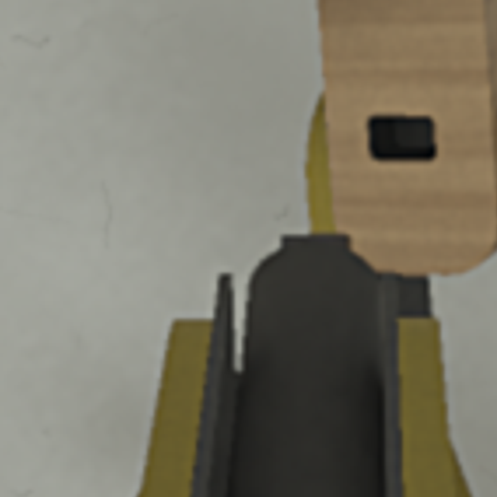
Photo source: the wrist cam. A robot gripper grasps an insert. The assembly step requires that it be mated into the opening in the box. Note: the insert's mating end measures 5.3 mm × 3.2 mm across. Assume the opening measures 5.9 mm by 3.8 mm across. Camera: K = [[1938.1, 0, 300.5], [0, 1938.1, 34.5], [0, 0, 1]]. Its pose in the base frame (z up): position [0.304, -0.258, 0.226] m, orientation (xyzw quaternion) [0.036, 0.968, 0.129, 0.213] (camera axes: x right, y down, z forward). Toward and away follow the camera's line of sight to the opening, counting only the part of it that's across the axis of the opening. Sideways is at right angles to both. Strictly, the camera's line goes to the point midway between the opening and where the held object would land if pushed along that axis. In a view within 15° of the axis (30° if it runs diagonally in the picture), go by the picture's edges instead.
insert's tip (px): (315, 251)
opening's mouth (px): (401, 138)
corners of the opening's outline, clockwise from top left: (366, 115), (433, 116), (436, 161), (370, 160)
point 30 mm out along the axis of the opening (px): (235, 227)
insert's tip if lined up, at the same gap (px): (308, 188)
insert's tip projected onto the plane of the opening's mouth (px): (407, 195)

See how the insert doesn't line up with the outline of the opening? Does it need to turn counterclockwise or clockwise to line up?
counterclockwise

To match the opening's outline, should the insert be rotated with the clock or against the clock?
against

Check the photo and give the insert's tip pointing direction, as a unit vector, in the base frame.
[0.35, -0.18, -0.92]

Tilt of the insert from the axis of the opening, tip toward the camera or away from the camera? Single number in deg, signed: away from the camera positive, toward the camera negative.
+12

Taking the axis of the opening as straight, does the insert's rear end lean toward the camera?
yes

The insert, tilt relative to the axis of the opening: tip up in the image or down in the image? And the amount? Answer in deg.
up, 25°

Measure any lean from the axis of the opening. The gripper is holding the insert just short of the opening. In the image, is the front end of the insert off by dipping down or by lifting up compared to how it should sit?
up

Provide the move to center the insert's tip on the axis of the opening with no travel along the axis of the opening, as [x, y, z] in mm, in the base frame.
[0.2, -4.7, -0.5]

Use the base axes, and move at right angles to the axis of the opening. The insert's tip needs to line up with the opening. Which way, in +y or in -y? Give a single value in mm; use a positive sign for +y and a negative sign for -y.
-4.7

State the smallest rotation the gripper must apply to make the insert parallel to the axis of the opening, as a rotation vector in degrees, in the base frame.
[17, 22, 2]
